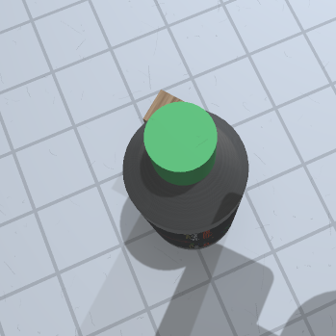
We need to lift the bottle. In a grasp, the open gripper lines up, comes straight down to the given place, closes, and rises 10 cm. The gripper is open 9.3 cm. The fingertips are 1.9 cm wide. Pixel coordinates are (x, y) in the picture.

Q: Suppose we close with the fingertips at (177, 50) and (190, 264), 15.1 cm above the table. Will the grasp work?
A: Yes
